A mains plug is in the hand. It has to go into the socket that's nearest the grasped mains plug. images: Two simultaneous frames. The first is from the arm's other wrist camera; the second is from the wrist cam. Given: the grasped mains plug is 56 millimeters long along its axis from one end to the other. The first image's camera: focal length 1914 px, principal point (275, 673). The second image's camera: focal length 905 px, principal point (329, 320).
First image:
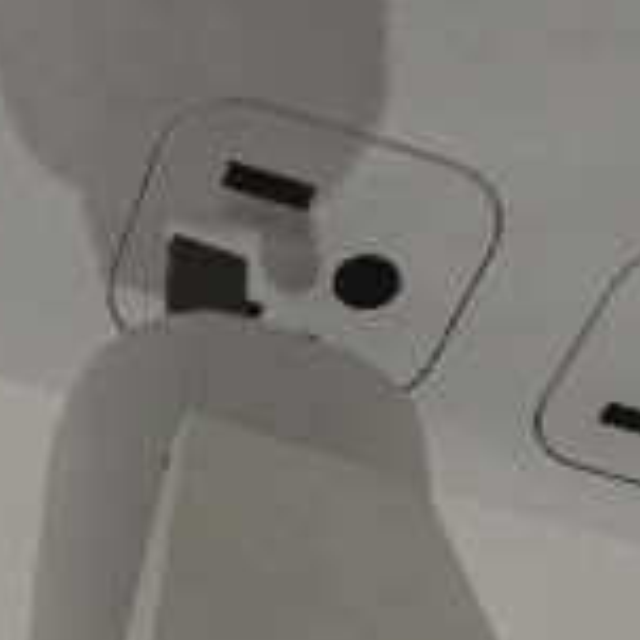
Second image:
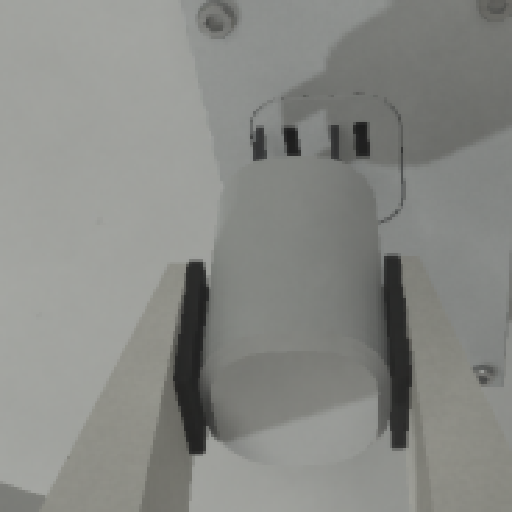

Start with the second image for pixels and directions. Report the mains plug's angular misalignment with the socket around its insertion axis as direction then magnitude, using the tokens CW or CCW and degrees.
CW 4.0
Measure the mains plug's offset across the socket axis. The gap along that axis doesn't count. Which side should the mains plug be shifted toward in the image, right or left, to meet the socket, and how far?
Right, 5.4 mm
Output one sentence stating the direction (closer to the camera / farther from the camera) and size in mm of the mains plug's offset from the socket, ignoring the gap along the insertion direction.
The mains plug is 3.2 mm closer to the camera.
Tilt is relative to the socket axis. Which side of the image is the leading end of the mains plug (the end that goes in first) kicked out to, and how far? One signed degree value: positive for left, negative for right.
3.6°
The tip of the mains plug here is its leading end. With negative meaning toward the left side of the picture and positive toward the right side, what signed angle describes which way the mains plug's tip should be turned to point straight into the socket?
+3.6°
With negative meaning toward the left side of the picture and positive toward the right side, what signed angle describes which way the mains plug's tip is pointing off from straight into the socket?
-3.6°
